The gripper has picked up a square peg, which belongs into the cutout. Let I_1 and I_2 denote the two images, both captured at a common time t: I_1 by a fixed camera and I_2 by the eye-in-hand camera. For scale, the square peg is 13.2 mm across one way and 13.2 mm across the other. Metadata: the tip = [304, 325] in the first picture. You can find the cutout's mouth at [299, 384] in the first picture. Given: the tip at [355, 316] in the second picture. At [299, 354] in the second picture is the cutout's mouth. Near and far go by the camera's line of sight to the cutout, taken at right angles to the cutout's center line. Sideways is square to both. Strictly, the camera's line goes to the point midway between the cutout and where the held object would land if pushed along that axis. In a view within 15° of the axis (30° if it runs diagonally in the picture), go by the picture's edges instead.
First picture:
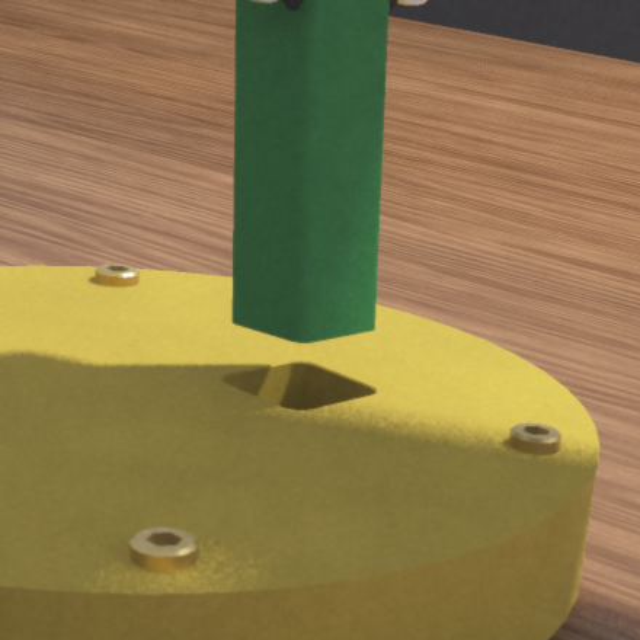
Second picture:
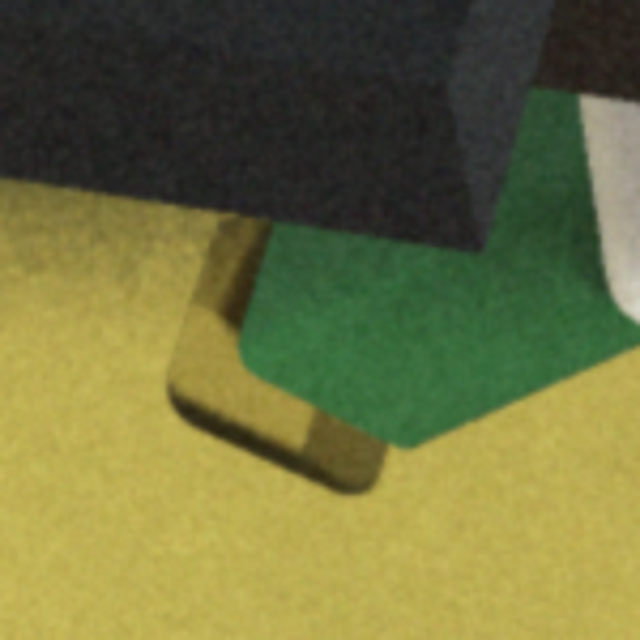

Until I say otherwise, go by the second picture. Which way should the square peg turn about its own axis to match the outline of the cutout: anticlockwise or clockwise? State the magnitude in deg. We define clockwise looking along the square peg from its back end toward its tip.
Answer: 0°
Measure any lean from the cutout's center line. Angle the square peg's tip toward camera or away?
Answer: away
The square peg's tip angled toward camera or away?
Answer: toward
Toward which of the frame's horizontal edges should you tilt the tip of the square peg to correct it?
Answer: Toward the bottom edge
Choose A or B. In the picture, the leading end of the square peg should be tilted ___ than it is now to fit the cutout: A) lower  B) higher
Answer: A
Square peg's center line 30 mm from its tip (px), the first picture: [310, 69]
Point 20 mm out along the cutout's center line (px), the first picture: [310, 223]
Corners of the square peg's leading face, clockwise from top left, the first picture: [225, 321], [306, 307], [381, 329], [301, 344]
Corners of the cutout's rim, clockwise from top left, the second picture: [226, 201], [430, 303], [372, 507], [158, 409]
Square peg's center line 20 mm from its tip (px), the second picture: [544, 217]
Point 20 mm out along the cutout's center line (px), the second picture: [460, 251]
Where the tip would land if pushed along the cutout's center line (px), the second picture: [297, 353]
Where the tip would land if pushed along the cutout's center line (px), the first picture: [300, 384]
